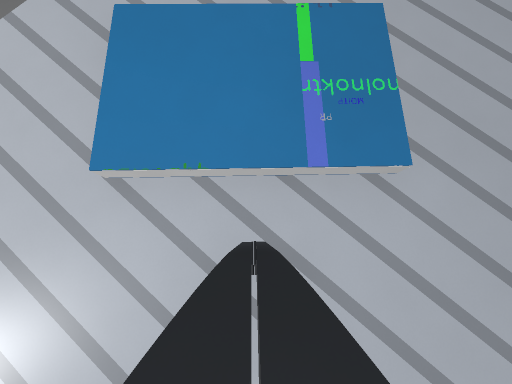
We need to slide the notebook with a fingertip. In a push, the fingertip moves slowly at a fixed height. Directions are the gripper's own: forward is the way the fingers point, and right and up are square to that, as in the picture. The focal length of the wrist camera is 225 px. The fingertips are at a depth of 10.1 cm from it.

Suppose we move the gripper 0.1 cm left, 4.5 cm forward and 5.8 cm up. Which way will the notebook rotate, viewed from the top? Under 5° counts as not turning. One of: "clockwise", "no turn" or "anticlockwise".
no turn
